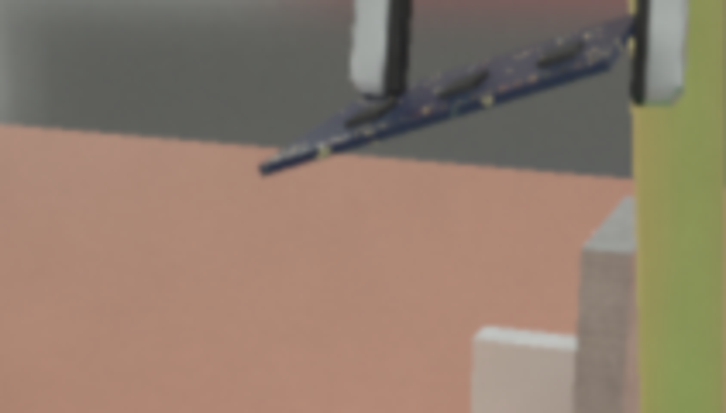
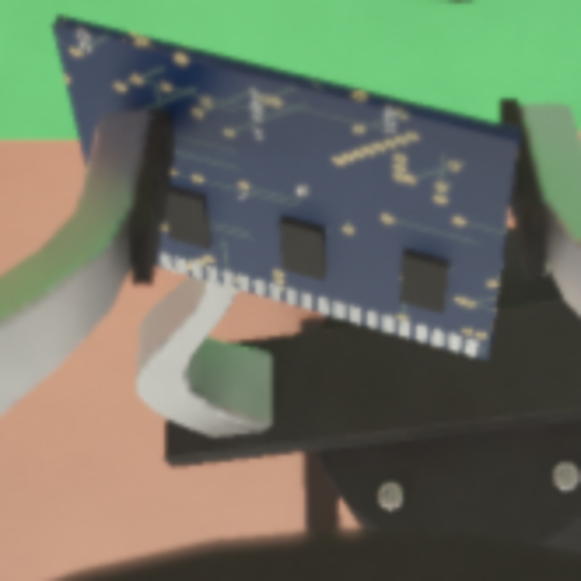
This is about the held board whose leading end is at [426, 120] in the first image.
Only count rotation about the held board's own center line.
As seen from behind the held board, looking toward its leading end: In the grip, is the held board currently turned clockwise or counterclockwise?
clockwise
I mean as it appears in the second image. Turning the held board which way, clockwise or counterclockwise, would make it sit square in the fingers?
counterclockwise
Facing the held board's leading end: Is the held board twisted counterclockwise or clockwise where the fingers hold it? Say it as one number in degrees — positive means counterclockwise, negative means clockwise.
18
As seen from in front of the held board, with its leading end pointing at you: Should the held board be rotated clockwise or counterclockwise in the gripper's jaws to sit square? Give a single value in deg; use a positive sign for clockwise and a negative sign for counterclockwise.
18
